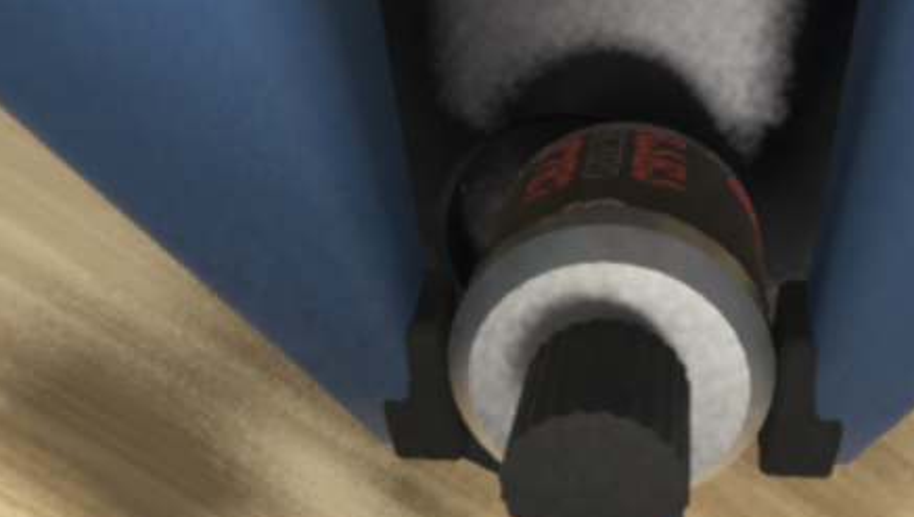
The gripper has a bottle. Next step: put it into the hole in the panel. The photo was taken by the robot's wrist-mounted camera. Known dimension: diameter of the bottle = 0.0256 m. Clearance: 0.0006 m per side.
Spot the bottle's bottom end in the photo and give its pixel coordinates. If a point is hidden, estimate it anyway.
(628, 244)

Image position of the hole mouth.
(568, 248)

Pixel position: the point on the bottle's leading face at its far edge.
(609, 336)

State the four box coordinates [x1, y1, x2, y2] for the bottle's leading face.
[520, 137, 736, 337]

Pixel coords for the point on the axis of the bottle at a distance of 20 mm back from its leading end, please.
(613, 346)

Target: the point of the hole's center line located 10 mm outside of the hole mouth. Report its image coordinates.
(558, 290)

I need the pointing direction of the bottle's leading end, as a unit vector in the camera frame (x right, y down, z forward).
[0.08, -0.57, 0.82]

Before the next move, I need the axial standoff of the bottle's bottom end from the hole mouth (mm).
6

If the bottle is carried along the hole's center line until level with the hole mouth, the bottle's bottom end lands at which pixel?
(630, 221)

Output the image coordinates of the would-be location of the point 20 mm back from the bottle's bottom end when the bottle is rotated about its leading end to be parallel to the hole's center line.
(616, 344)

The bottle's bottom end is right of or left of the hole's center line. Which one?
right

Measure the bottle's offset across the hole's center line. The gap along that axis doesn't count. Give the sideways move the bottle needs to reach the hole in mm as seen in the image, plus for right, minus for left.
-6 mm

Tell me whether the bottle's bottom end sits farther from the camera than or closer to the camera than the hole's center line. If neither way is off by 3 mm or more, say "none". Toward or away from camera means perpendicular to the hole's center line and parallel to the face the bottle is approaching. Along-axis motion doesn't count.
closer

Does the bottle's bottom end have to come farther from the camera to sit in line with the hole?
yes

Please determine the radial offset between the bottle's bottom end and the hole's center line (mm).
7
